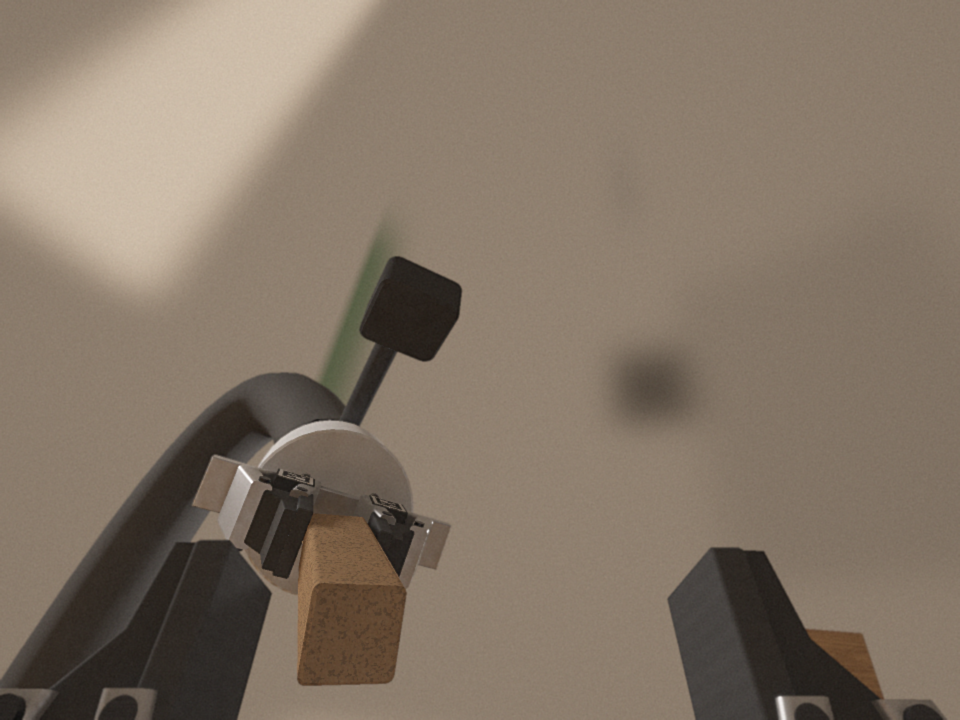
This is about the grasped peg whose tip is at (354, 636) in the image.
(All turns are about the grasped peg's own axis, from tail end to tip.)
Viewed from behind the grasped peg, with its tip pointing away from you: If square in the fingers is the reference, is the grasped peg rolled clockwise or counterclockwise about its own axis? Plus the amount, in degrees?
11 degrees clockwise

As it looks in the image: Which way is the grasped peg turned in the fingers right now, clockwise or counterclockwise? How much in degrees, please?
11 degrees counterclockwise
